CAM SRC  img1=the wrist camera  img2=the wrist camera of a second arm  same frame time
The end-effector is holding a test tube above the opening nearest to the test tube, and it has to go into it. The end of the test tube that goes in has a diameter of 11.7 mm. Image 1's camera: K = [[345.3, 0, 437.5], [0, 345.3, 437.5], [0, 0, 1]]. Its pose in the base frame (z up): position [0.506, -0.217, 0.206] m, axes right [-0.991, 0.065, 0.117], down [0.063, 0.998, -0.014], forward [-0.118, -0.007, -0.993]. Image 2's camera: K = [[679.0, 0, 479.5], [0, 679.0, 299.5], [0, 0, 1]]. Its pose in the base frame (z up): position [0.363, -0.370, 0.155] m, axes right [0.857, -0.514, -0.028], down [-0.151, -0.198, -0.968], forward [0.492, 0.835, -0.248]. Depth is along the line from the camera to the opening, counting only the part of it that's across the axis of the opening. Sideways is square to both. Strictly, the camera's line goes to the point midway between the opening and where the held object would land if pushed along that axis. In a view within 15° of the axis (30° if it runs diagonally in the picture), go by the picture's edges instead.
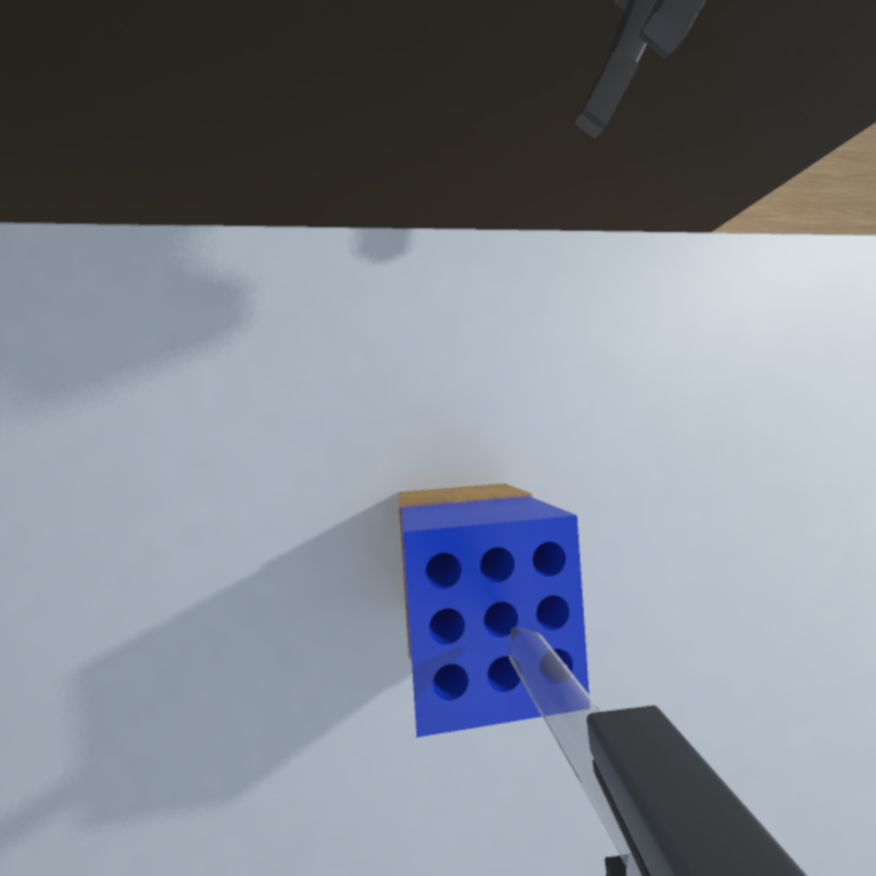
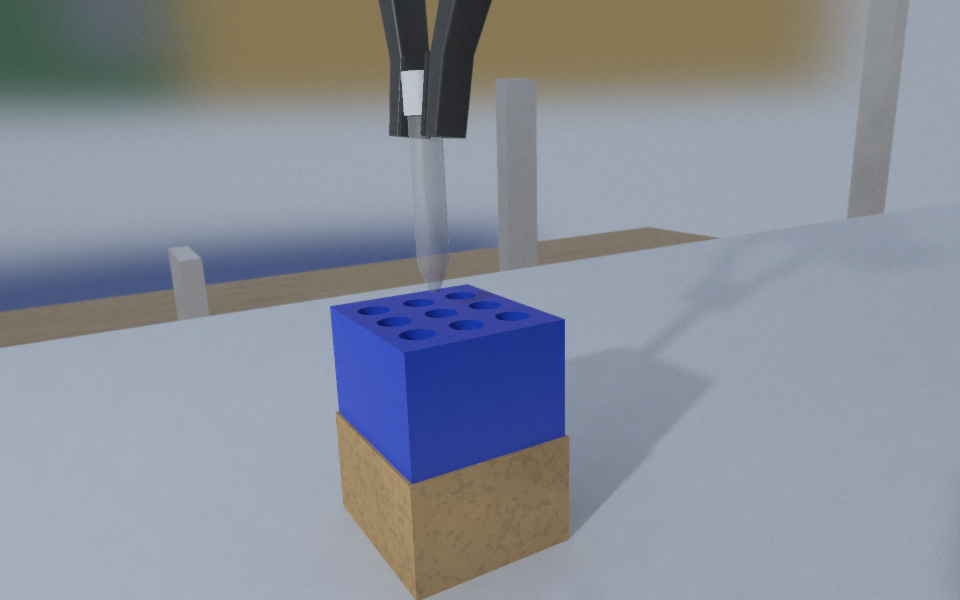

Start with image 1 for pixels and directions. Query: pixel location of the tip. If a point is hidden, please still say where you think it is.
(515, 631)
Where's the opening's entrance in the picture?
(501, 619)
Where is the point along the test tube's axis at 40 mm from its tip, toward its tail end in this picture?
(583, 733)
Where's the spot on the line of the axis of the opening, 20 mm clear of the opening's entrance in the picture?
(521, 654)
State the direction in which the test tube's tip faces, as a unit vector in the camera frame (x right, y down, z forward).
[-0.14, 0.02, 0.99]
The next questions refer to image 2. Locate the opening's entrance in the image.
(441, 313)
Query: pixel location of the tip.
(435, 291)
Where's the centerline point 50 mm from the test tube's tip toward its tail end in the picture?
(426, 152)
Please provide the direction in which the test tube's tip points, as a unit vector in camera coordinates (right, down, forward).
[0.04, 0.96, 0.26]
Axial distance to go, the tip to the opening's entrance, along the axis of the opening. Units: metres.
0.009 m
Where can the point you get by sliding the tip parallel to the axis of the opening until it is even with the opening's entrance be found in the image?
(436, 314)
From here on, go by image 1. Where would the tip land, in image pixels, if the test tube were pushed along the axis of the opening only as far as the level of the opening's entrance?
(506, 618)
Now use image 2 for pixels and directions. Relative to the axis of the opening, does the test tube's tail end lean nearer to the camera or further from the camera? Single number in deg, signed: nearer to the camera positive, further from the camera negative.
1
